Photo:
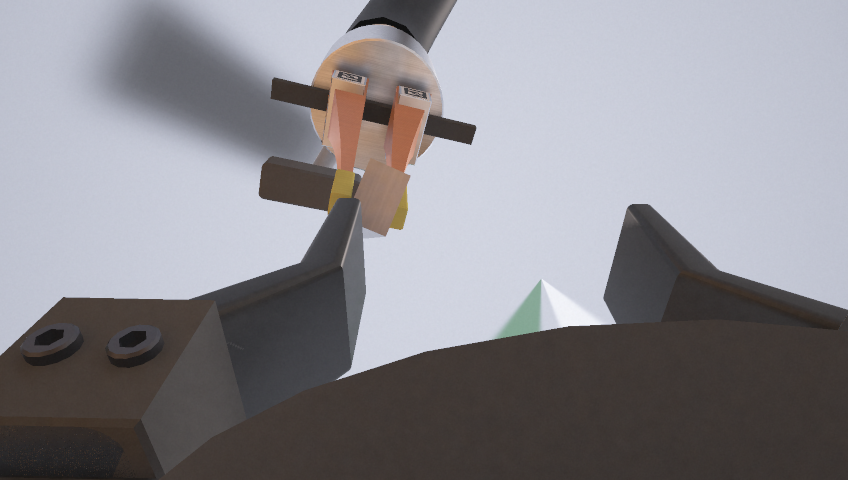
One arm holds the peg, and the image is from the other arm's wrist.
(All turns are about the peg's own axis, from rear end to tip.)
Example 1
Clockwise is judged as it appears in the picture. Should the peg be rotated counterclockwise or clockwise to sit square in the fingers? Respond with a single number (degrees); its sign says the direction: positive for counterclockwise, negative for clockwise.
12
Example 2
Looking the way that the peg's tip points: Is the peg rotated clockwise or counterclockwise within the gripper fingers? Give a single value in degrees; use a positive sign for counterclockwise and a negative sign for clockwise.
12
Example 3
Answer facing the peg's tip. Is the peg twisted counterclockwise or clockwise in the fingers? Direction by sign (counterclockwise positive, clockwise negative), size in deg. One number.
-12
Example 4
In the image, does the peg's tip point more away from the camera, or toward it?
Toward
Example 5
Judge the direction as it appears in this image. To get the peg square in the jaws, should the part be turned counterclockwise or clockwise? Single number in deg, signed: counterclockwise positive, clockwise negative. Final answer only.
12
